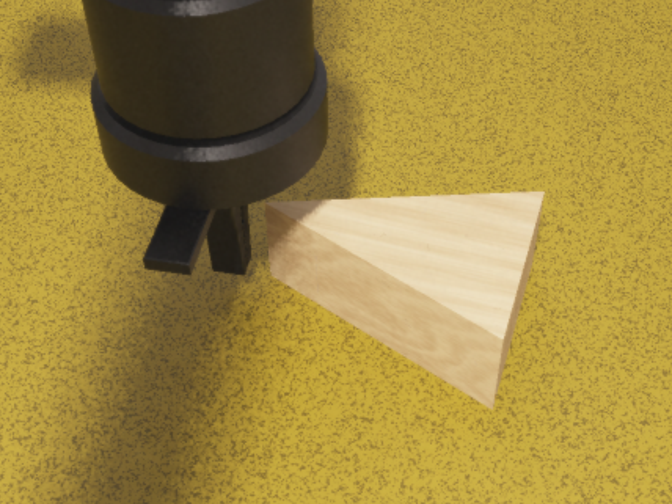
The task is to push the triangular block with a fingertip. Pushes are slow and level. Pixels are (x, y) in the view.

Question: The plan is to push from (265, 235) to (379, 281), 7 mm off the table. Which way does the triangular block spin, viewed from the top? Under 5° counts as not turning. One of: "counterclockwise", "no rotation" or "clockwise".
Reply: counterclockwise
